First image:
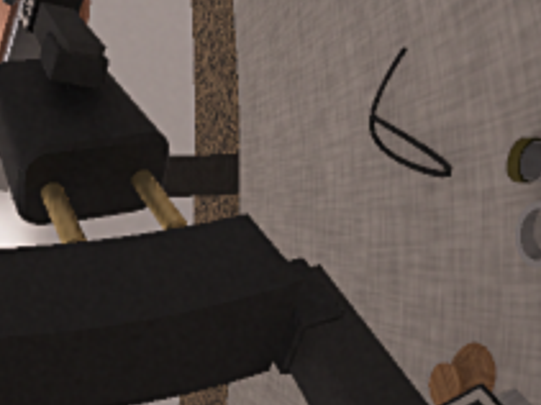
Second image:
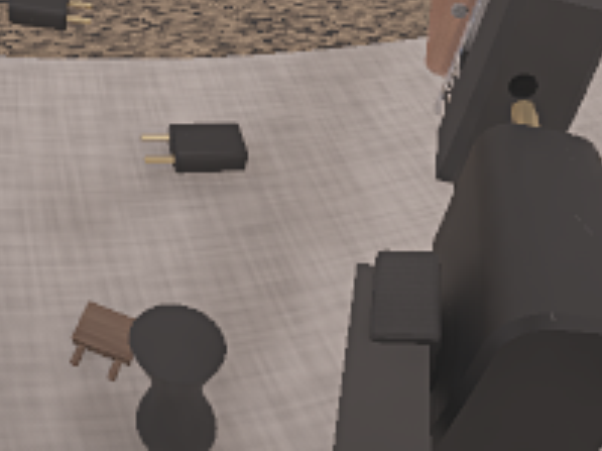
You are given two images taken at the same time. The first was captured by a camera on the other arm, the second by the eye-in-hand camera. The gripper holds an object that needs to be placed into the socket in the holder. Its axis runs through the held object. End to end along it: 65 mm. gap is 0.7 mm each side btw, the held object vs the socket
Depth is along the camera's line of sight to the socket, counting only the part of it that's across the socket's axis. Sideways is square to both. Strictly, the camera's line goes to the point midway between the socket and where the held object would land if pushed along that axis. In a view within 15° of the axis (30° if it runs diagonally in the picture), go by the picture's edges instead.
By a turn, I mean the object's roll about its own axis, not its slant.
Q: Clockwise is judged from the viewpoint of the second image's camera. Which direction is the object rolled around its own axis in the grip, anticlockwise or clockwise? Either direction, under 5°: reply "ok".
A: Clockwise
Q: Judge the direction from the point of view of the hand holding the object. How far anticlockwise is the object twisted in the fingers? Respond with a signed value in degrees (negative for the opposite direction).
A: -15
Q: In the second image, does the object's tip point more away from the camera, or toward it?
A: Away
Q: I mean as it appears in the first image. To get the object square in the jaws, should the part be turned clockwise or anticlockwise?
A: Clockwise
